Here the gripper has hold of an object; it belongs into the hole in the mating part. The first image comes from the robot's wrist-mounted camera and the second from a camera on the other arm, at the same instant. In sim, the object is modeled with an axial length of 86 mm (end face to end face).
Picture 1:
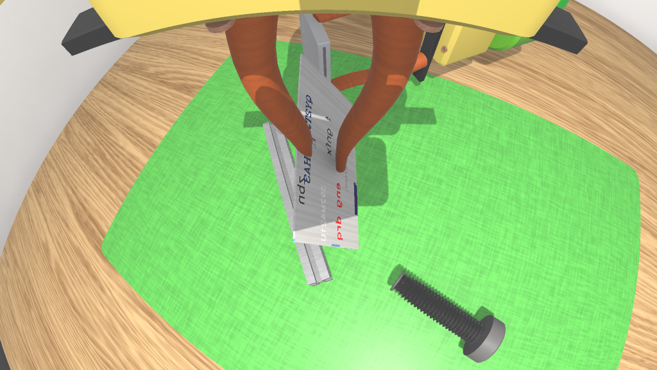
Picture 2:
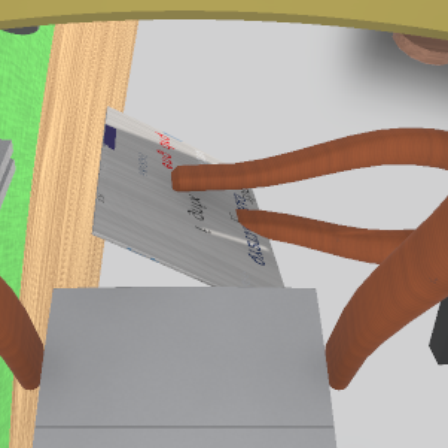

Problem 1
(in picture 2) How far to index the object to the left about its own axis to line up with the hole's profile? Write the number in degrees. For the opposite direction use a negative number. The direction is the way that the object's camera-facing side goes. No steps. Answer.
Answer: +30
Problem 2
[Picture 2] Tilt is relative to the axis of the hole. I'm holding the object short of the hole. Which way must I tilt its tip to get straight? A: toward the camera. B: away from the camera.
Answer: B
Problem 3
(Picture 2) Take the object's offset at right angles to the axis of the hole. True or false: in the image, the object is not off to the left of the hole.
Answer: True
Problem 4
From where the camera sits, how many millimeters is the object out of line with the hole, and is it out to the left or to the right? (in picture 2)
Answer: 3.6 mm, to the right
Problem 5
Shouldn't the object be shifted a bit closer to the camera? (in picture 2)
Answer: No
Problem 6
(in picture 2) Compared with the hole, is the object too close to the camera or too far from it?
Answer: Too close
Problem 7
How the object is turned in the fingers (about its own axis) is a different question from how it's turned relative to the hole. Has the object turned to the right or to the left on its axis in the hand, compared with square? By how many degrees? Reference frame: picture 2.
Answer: 31° right
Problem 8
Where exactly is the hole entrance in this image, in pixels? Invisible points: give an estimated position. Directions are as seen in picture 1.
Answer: (325, 83)
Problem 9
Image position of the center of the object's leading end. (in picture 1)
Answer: (329, 81)
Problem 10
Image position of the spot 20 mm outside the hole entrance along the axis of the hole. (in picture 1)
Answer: (336, 110)
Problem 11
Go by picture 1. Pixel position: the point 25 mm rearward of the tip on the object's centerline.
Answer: (330, 121)
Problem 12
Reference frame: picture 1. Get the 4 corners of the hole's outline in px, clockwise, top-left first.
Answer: (322, 48), (325, 48), (327, 109), (325, 110)
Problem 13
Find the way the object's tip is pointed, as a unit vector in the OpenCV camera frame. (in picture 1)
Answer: [-0.01, -0.96, 0.29]
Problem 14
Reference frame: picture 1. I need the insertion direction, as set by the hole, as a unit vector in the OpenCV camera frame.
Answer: [-0.28, -0.90, 0.34]
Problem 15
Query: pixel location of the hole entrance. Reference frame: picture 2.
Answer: (184, 294)
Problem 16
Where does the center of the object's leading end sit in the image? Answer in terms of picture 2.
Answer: (200, 279)
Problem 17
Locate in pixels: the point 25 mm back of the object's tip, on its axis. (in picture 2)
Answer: (192, 226)
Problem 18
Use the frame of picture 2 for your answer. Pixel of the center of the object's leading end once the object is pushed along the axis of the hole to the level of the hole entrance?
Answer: (200, 289)
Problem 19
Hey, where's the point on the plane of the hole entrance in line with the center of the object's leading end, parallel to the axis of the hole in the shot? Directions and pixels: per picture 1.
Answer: (328, 78)
